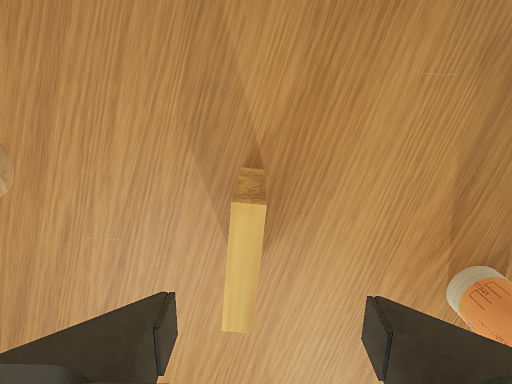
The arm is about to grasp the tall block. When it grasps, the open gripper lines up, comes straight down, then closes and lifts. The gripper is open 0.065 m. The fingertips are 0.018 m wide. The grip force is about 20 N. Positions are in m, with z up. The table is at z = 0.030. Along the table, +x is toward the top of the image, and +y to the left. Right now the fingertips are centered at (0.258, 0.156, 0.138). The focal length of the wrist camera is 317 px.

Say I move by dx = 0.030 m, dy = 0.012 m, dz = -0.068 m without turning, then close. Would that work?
Yes

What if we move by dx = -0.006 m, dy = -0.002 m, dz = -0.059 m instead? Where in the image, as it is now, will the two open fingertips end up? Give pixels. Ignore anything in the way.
(209, 251) and (332, 253)

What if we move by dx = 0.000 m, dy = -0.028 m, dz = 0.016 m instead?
(255, 349) and (472, 354)
